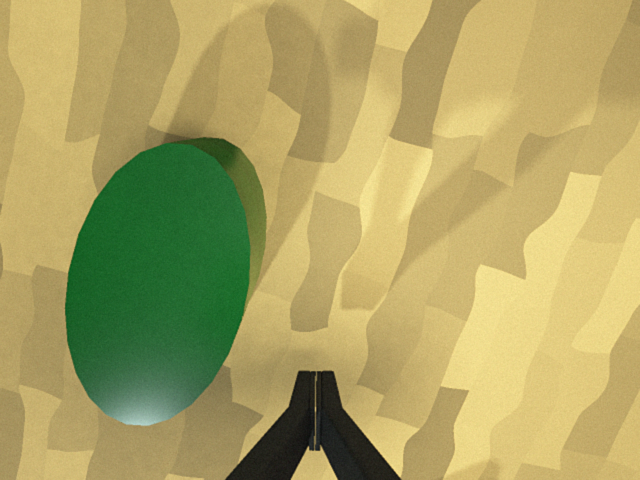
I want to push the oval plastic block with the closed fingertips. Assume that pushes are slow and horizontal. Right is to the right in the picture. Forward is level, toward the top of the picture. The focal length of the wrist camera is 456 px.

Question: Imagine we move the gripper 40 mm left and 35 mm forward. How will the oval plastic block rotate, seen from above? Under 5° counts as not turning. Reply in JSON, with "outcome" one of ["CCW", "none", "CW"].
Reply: {"outcome": "none"}

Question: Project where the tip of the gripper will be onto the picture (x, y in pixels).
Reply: (191, 296)

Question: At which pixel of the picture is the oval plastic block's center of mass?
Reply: (177, 273)

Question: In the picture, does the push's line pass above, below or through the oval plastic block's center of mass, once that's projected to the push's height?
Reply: Through it
